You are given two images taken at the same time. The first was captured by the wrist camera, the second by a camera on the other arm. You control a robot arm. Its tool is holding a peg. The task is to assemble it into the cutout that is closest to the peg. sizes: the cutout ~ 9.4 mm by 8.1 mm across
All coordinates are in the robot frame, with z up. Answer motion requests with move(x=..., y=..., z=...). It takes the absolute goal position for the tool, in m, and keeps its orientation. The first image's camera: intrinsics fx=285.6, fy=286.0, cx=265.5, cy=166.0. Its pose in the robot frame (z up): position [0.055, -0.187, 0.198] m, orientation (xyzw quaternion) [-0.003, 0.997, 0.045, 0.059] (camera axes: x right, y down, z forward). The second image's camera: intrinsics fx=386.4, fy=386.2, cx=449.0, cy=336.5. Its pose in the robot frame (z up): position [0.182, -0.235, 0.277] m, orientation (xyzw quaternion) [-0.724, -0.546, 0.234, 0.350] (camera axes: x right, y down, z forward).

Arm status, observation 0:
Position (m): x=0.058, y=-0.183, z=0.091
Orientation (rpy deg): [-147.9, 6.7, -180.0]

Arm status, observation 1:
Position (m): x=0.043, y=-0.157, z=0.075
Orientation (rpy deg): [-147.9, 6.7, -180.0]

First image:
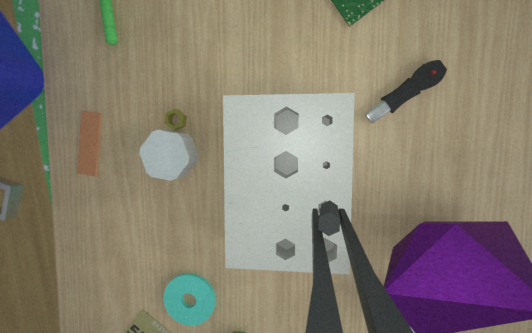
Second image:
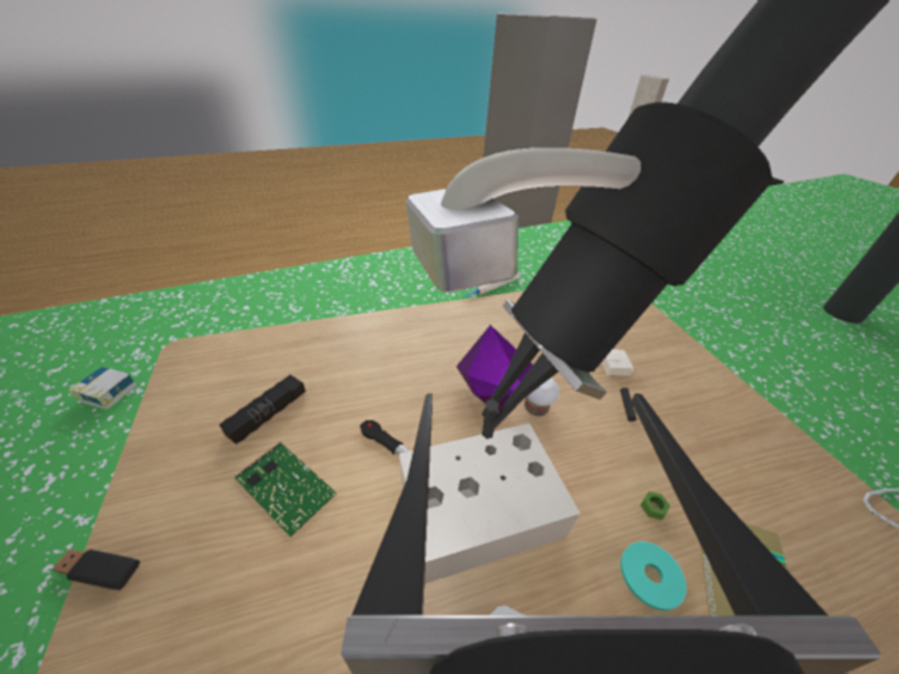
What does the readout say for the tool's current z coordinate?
0.075 m
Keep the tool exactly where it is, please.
move(x=0.043, y=-0.157, z=0.075)
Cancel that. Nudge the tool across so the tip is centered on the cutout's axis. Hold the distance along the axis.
move(x=0.043, y=-0.152, z=0.075)
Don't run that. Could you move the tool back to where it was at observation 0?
move(x=0.058, y=-0.183, z=0.091)
